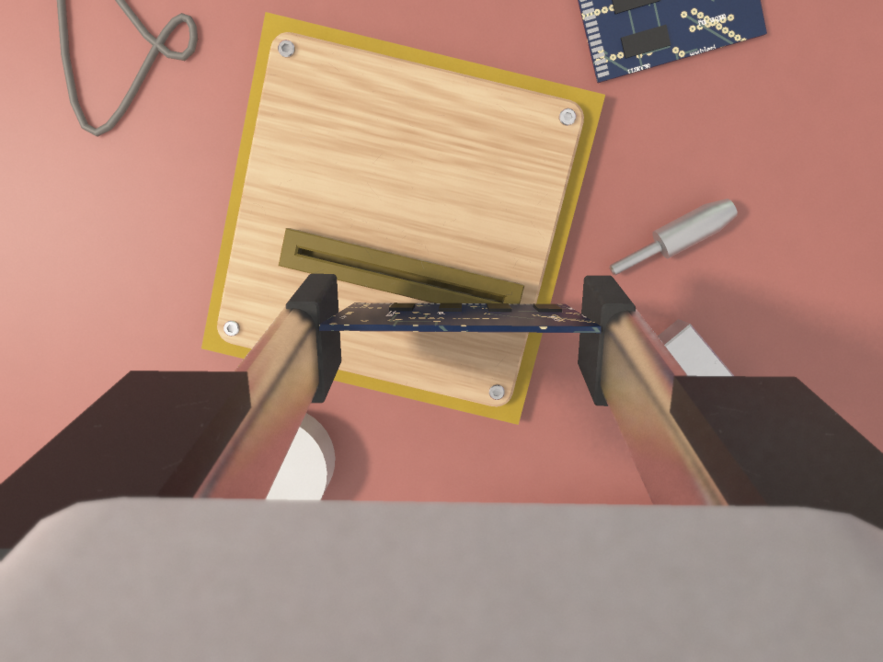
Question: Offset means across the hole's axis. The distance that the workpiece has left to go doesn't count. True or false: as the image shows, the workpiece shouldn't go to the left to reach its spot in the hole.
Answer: False

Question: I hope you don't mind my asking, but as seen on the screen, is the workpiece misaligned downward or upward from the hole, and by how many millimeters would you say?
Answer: Downward, 9 mm

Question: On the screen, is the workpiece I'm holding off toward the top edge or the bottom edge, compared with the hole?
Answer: bottom

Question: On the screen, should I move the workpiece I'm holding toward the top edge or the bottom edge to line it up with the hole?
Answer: top

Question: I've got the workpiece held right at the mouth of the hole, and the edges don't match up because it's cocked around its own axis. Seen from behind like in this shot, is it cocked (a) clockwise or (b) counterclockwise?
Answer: b

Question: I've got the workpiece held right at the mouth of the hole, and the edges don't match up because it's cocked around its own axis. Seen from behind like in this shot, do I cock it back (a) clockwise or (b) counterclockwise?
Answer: a
